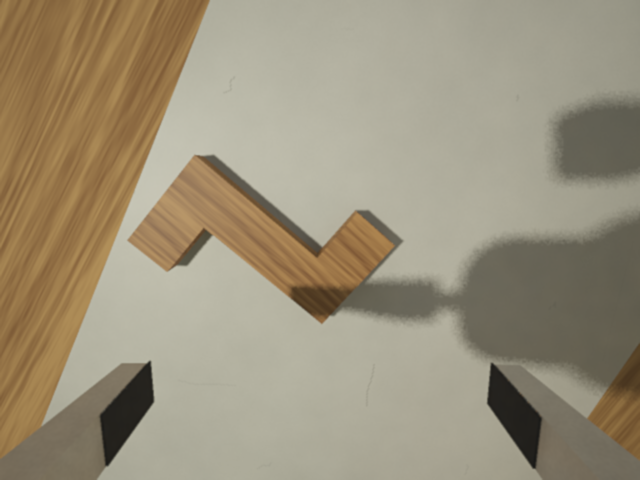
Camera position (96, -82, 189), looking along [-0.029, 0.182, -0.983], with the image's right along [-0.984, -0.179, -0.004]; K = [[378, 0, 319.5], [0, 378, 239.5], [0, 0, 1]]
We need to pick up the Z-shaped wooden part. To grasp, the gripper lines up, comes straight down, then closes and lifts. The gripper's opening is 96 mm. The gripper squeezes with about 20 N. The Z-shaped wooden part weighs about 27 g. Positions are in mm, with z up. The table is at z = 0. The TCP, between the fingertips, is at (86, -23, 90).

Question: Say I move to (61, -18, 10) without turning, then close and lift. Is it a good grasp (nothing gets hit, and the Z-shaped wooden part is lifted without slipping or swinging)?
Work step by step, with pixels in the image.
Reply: Open fingertips: (271, 309) and (464, 310)
Their height above the table: 10 mm
Way in: clear.
The fingers overlap it by 2 mm from their tips.
They only catch its edge, so the first finger pushes it aside.
Answer: No
